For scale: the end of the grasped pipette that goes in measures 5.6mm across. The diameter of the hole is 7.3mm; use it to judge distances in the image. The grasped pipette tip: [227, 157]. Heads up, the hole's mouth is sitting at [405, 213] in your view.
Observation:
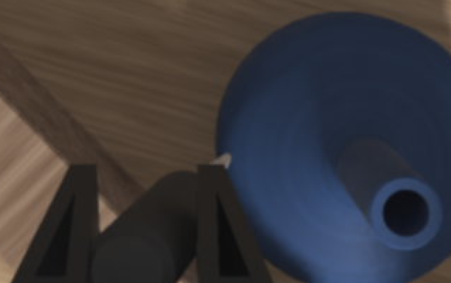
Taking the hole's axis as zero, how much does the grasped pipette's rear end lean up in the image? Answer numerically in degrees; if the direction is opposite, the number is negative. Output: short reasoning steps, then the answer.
Tip at [227, 157]
50 mm back along its center line: [177, 214]
If it were straight, that would be at [239, 219]
The difference has a component of 4.0 px up in the image
At about 8.83 px/mm, that's 4.0 / 8.83 = 0.5 mm
Its rear end leans asin(0.5 / 50) = 1° that way, so its tip points down in the image
Answer: +1
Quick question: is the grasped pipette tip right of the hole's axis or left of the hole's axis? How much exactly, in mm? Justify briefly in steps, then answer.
Tip at [227, 157], hole at [405, 213]
Gap along the axis ≈ 6.1 mm
Pushed straight in, it lands at [226, 151]
Its miss has a component of 179.7 px left
Scale that way ≈ 6.51 px/mm
Offset = 179.7 / 6.51 = 27.6 mm
Answer: 27.6 mm left
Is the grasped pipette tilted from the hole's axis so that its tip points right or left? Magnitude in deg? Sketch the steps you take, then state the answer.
Tip at [227, 157]
50 mm back along its center line: [177, 214]
If it were straight, that would be at [239, 219]
The difference has a component of 62.4 px left
At about 8.75 px/mm, that's 62.4 / 8.75 = 7.1 mm
Its rear end leans asin(7.1 / 50) = 8° that way, so its tip points right
Answer: 8° right
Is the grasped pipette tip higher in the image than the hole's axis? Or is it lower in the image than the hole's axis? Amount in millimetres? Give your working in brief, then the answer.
Tip at [227, 157], hole at [405, 213]
Gap along the axis ≈ 6.1 mm
Pushed straight in, it lands at [226, 151]
Its miss has a component of 61.4 px up in the image
Scale that way ≈ 6.56 px/mm
Offset = 61.4 / 6.56 = 9.4 mm
Answer: 9.4 mm higher
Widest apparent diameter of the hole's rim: 48 px
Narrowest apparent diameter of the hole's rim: 47 px
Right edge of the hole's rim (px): [429, 213]
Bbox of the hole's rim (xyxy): [382, 189, 429, 236]
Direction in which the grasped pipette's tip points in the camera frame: [0.14, 0.05, 0.99]
